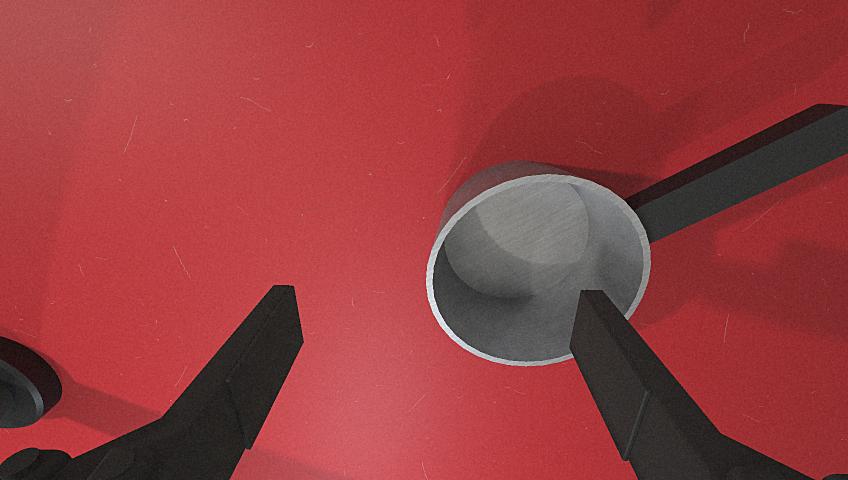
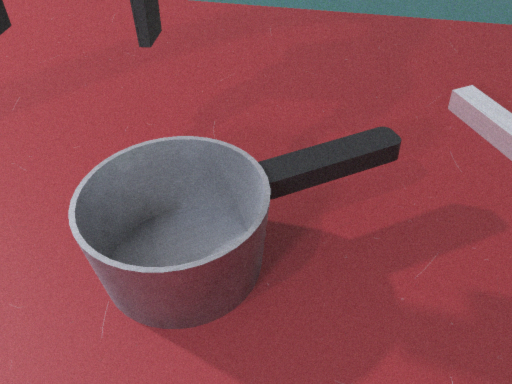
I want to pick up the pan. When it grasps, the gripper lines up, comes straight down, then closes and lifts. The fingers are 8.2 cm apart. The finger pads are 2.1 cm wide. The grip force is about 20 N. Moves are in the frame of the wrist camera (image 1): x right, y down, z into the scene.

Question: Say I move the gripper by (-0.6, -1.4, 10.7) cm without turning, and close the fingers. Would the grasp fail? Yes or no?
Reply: No

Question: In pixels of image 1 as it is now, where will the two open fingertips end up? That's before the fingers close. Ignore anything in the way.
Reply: (350, 255) and (489, 256)

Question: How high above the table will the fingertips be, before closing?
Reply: 3.7 cm
